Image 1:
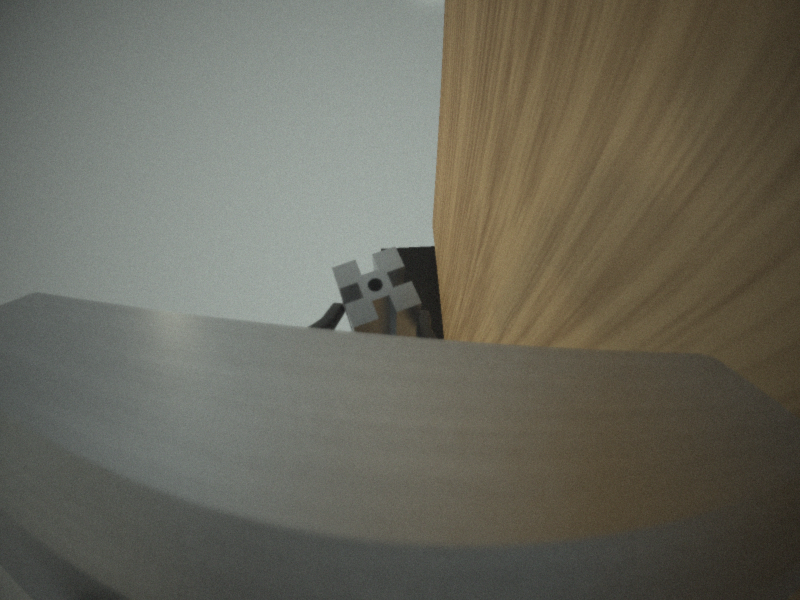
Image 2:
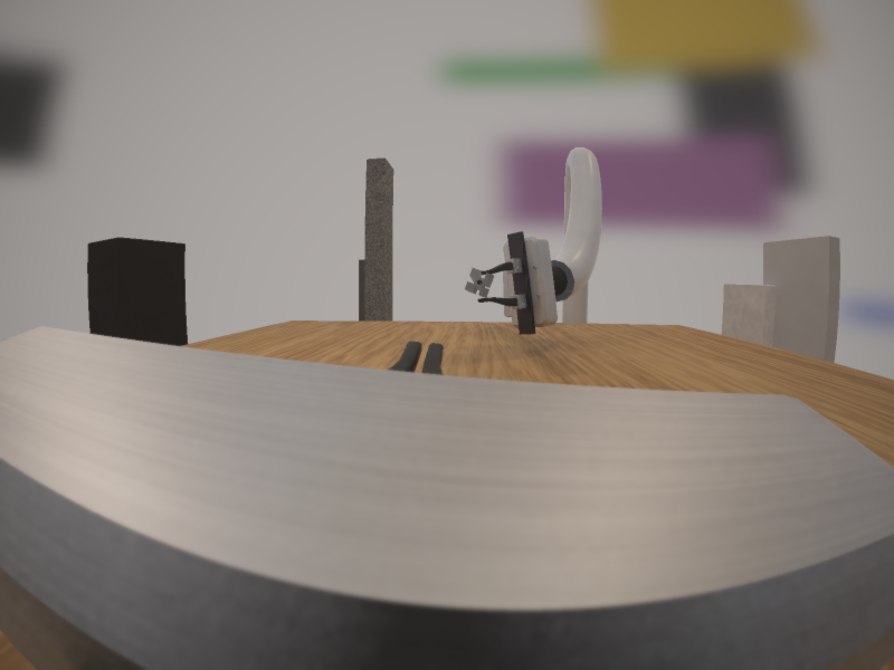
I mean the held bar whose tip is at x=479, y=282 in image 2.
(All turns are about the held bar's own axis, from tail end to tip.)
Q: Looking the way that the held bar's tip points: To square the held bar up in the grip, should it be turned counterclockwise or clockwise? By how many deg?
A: Clockwise, 26.7°
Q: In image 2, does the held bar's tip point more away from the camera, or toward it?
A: Toward
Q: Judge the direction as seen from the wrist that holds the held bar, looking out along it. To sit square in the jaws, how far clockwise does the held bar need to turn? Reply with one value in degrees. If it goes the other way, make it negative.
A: 26.7
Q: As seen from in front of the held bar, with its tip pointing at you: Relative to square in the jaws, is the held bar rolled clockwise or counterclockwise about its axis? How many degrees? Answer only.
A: Clockwise, 26.7°
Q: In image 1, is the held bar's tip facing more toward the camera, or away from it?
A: Away
